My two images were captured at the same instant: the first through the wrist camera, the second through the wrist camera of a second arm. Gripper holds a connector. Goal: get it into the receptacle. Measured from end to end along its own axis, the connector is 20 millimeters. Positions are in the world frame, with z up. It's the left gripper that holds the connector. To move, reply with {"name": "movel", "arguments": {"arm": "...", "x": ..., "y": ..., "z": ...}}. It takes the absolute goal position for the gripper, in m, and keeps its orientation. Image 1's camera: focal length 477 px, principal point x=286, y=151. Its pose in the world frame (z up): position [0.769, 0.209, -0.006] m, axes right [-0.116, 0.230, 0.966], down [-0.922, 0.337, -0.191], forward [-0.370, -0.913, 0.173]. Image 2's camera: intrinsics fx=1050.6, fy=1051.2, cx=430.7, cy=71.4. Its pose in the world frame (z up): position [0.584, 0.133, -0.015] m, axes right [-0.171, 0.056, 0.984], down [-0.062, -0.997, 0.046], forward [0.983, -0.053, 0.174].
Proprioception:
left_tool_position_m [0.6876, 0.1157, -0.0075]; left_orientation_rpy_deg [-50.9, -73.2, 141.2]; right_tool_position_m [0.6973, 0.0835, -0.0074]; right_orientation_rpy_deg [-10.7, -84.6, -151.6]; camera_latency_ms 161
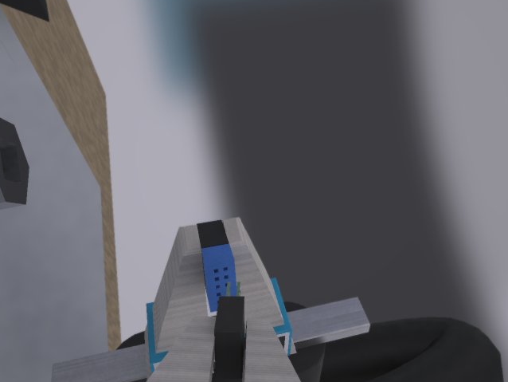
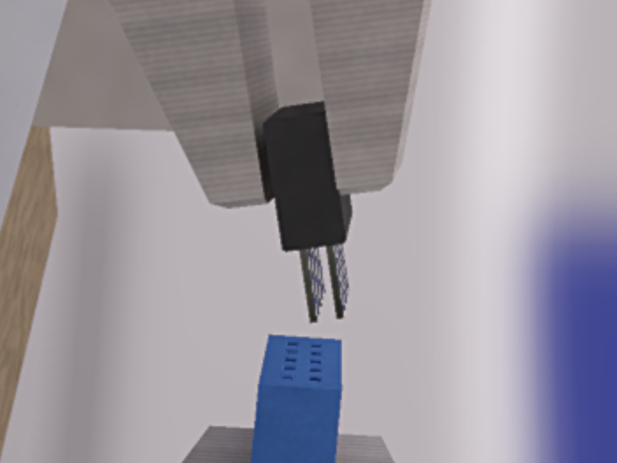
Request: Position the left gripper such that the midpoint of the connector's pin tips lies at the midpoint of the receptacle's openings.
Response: {"name": "movel", "arguments": {"arm": "left", "x": 0.6883, "y": 0.1098, "z": -0.0100}}
